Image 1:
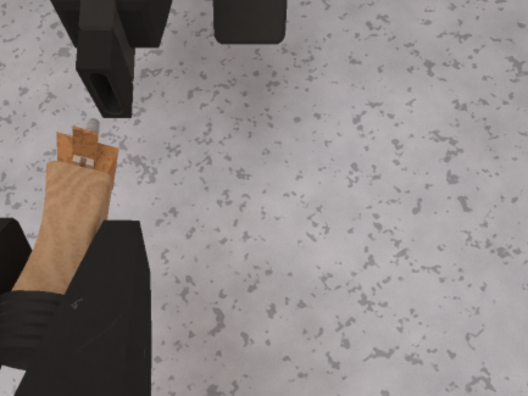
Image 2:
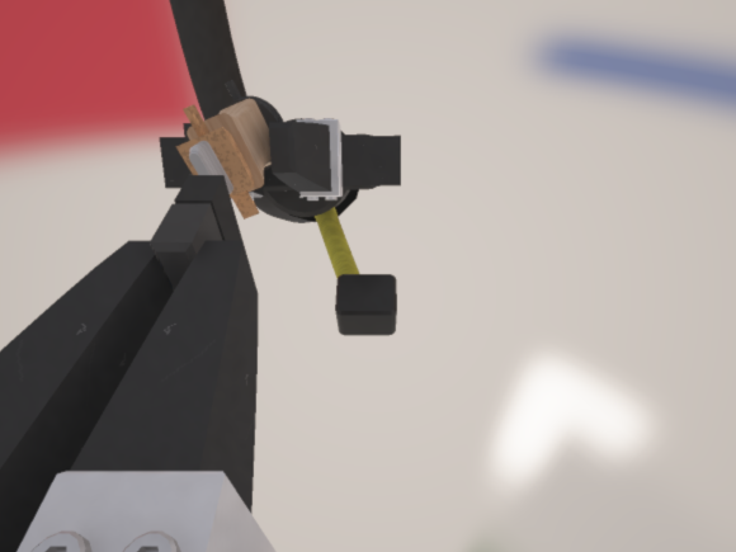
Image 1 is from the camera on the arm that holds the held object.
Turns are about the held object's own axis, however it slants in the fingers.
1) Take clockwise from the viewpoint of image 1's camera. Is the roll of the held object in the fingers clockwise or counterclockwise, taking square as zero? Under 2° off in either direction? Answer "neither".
Clockwise
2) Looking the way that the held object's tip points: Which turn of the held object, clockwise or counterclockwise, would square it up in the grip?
Counterclockwise
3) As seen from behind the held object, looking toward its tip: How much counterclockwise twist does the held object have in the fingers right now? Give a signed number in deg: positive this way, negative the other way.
-20
